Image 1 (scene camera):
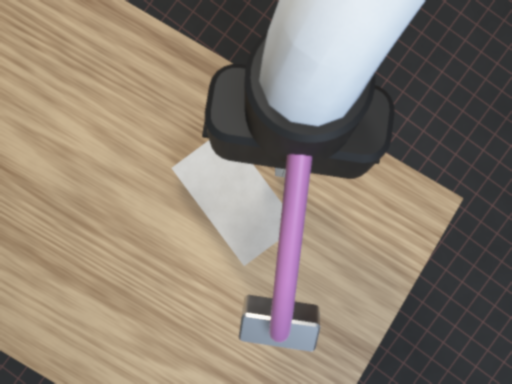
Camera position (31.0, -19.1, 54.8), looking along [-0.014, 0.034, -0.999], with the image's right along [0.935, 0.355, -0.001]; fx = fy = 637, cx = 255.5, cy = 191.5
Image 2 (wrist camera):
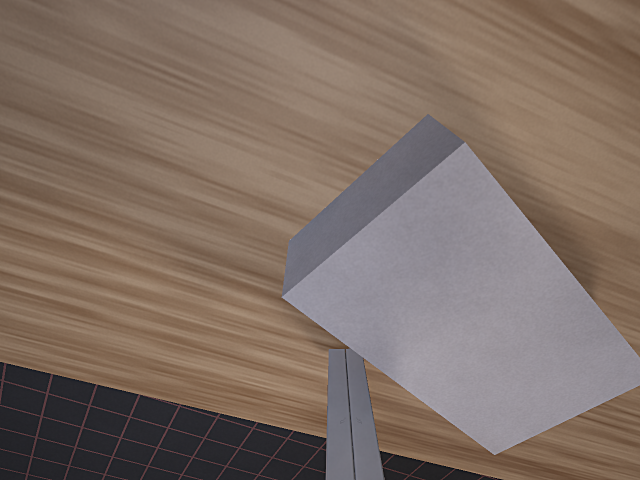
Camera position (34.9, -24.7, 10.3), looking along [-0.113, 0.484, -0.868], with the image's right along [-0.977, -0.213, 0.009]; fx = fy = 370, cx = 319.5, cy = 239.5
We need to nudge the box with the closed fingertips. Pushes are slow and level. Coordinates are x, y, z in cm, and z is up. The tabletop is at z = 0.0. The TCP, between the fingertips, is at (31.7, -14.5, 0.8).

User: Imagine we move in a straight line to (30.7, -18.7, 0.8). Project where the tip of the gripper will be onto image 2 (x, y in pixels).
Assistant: (406, 274)

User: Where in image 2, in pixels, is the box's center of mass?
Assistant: (465, 306)

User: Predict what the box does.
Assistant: It slides, and turns clockwise by about 25° (seen from above).

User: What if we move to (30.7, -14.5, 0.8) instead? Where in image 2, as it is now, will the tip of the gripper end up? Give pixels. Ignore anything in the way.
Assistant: (370, 366)

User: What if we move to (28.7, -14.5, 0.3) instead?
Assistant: (419, 362)

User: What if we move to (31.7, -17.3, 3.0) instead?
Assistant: (373, 358)
